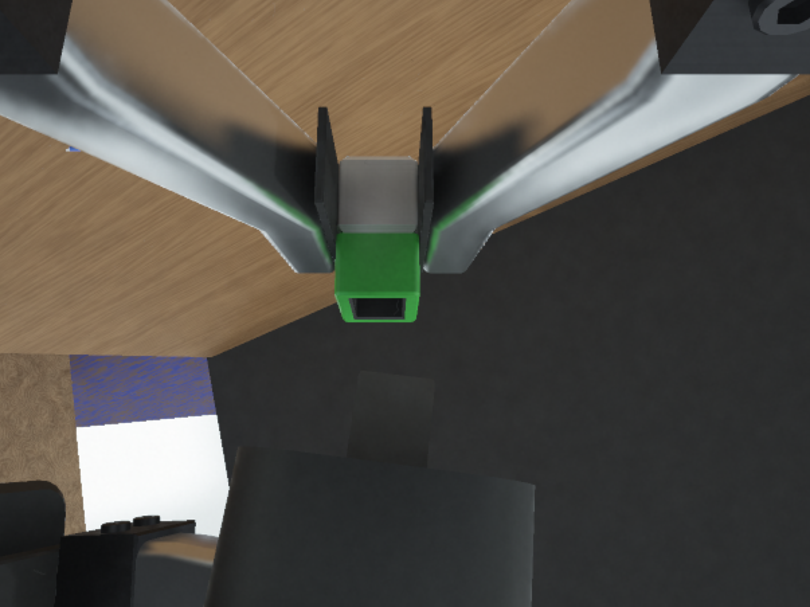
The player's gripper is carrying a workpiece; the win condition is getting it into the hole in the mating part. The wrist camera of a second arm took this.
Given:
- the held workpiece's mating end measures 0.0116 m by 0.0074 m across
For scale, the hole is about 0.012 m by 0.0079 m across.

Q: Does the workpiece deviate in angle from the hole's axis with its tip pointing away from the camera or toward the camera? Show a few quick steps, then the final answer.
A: If it were straight, the workpiece would be seen about 82° from end-on
It's seen about 79° from end-on
Its back end leans 82 - 79 = 3° toward the camera, so its tip points away from the camera
Answer: Away
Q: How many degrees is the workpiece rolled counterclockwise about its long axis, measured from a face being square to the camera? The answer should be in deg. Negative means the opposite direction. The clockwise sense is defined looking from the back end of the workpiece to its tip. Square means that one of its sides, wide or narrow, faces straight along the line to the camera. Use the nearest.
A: 1
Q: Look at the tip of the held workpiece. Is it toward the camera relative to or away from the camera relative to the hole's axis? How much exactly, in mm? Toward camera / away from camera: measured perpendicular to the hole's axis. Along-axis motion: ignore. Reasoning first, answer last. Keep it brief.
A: Tip at [396, 385], hole at [378, 309]
Gap along the axis ≈ 16.0 mm
Pushed straight in, it lands at [396, 246]
Its miss has a component of 61.9 px toward the camera
Scale that way ≈ 2.25 px/mm
Offset = 61.9 / 2.25 = 27.5 mm
Answer: Toward, 27.5 mm
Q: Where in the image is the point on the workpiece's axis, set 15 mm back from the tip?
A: [377, 539]
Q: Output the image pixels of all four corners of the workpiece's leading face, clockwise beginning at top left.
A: [361, 370], [433, 379], [426, 398], [365, 390]
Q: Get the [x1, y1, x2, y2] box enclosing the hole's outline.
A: [351, 299, 403, 319]
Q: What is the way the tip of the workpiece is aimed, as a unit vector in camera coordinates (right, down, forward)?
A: [0.12, -0.92, 0.36]
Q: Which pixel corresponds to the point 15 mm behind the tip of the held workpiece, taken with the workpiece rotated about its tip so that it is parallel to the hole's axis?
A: [396, 539]
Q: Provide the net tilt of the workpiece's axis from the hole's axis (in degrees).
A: 8°
